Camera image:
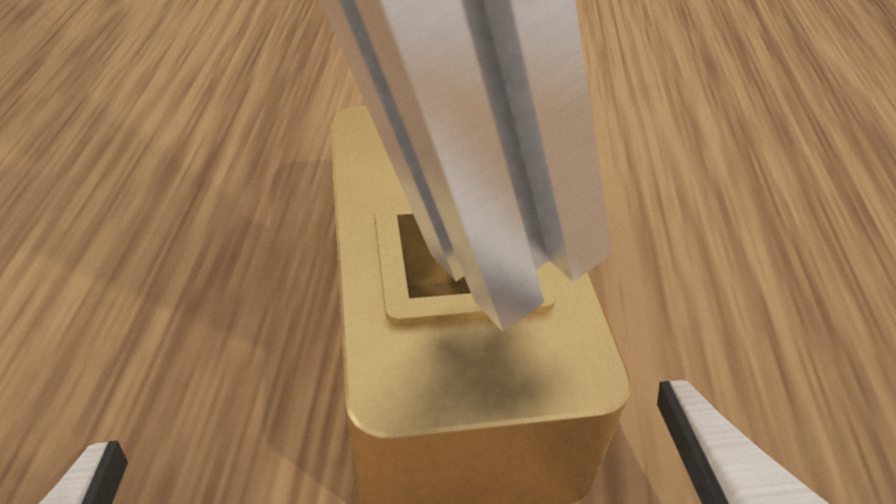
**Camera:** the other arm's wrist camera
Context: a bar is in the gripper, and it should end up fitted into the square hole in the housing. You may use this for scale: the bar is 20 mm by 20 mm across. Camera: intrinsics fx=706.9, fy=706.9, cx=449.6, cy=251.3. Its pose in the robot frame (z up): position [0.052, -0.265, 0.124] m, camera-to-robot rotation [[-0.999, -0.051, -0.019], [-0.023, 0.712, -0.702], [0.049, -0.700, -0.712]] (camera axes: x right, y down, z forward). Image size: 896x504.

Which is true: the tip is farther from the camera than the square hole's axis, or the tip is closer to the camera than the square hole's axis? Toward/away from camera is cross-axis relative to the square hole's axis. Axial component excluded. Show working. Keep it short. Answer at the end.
Tip at (518,254), square hole at (460,250)
Gap along the axis ≈ 12.8 mm
Pushed straight in, it lands at (509,308)
Its miss has a component of 52.0 px closer to the camera
Scale that way ≈ 4.28 px/mm
Offset = 52.0 / 4.28 = 12.1 mm
So: closer
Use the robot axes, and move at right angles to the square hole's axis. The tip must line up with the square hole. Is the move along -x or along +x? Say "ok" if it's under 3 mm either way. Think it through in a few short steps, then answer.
Move right ≈ -9.5 mm, along [-0.99, 0.10, 0.00]
Move farther from the camera ≈ 12.1 mm, along [-0.10, -0.99, 0.00]
x: -9.5 × -0.99 + 12.1 × -0.1 = 8.2 mm
So: +x
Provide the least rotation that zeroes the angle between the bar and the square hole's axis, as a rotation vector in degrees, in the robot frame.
[3, -18, 0]
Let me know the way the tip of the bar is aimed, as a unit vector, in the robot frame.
[-0.31, -0.05, -0.95]
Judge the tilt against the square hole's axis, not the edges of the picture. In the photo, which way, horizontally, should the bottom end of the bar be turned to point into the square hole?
Left
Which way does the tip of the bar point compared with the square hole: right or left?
Right
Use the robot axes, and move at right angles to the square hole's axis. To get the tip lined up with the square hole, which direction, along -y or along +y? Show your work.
Move right ≈ -9.5 mm, along [-0.99, 0.10, 0.00]
Move farther from the camera ≈ 12.1 mm, along [-0.10, -0.99, 0.00]
y: -9.5 × 0.1 + 12.1 × -0.99 = -12.9 mm
So: -y
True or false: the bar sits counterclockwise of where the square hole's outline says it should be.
True.
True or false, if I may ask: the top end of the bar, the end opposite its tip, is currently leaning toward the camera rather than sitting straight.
True
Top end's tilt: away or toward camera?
toward
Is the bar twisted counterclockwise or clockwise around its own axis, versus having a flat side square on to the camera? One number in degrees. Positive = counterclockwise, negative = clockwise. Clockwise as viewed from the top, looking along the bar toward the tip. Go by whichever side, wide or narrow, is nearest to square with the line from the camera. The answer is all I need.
+24
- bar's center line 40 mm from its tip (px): (449,25)
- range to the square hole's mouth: 12.6 cm
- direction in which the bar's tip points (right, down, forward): [0.26, 0.64, 0.72]
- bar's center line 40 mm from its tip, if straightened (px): (560,5)
